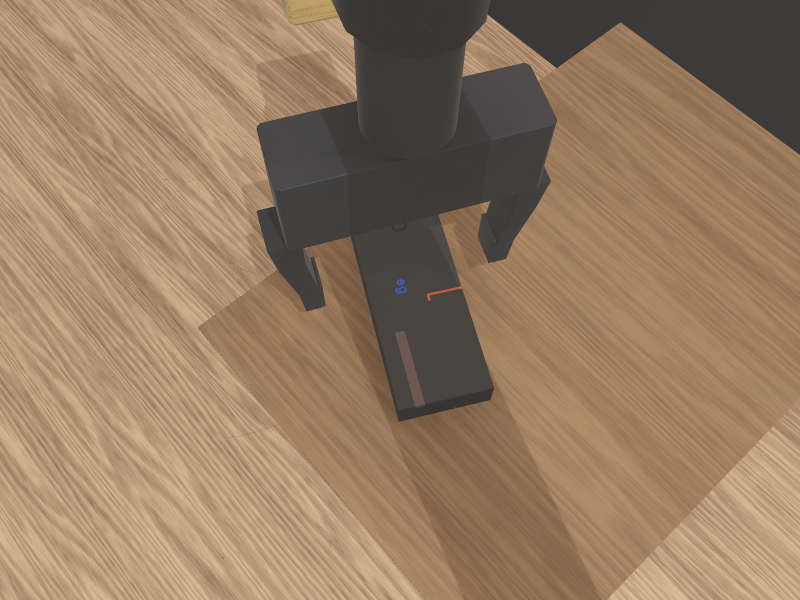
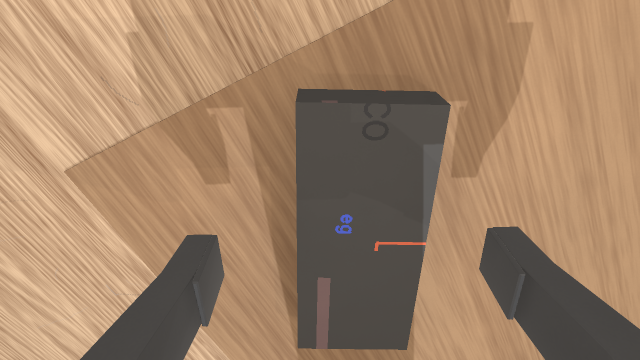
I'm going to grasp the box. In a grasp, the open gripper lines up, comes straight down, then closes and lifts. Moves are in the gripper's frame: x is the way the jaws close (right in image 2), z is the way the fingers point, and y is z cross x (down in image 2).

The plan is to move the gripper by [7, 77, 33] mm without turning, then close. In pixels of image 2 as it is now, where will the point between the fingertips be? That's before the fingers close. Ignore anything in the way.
[359, 325]

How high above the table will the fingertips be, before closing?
8 mm

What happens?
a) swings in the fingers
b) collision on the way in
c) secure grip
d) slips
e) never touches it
c

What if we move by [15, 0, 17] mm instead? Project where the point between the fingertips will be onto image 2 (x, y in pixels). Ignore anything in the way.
[382, 226]

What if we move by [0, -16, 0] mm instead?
[351, 216]

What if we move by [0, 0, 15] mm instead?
[348, 229]

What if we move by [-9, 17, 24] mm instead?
[328, 248]

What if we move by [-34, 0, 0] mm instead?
[265, 254]

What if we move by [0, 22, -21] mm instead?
[355, 336]
